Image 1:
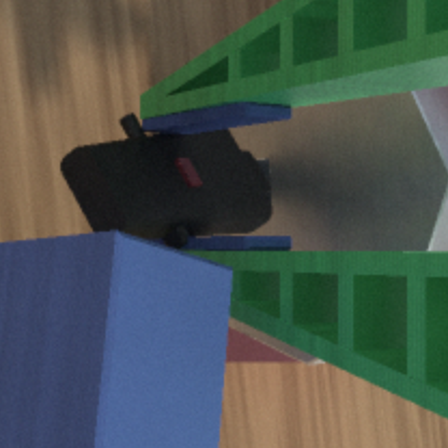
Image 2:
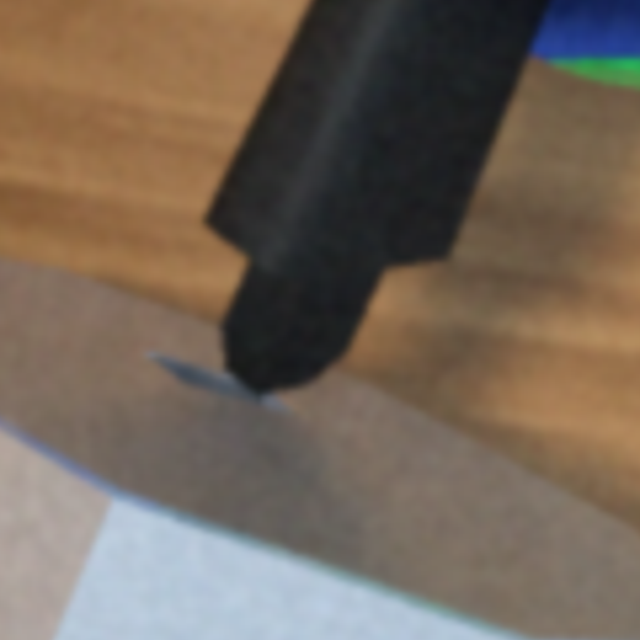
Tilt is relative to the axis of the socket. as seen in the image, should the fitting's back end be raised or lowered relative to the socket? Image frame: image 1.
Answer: it should be raised.
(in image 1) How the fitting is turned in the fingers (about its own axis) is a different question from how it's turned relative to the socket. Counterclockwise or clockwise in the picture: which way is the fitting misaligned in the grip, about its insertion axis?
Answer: counterclockwise
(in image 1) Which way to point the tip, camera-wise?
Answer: Toward the camera.
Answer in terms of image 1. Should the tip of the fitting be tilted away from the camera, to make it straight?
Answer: No
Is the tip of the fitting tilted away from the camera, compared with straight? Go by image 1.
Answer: Yes
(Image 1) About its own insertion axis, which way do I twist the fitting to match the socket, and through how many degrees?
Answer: Clockwise, through 26 degrees.
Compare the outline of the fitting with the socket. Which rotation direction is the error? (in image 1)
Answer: Counterclockwise
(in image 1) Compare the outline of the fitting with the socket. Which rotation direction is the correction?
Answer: Clockwise
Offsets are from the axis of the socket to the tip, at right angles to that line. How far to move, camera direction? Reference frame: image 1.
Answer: 0.8 mm away from the camera.
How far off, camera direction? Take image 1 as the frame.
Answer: 0.8 mm too close to the camera.
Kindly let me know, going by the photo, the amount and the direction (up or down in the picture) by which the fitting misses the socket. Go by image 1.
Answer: Up, 1.7 mm
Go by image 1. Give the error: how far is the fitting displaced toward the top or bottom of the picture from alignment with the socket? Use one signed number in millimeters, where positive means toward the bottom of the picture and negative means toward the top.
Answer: -1.7 mm
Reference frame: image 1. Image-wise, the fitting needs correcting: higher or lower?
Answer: Lower
